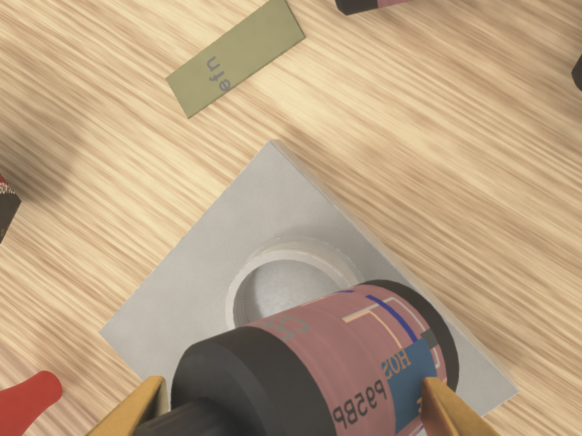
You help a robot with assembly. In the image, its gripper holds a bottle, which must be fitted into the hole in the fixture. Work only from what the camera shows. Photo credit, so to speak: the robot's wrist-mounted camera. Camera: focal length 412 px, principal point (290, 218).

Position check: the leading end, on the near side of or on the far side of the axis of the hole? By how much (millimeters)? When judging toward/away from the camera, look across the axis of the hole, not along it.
10.2 mm to the near side
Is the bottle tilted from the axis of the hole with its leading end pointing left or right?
right
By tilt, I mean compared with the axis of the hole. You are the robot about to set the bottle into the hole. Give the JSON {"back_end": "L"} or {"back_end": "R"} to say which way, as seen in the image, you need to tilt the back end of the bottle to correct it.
{"back_end": "R"}
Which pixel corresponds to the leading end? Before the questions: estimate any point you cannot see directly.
(394, 345)
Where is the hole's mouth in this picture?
(290, 319)
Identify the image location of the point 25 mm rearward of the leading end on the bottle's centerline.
(339, 377)
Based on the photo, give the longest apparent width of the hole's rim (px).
124
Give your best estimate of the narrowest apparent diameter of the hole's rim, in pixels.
110
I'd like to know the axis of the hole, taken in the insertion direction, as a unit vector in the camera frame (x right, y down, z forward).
[0.25, -0.17, 0.95]
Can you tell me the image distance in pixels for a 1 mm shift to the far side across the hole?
2.7
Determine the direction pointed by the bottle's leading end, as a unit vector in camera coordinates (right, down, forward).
[0.72, -0.11, 0.69]
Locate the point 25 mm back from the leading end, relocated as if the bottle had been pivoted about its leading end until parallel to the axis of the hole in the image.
(392, 395)
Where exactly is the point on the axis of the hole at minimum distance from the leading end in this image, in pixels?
(280, 334)
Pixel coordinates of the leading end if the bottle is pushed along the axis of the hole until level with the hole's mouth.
(394, 328)
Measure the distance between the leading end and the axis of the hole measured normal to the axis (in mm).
34.7
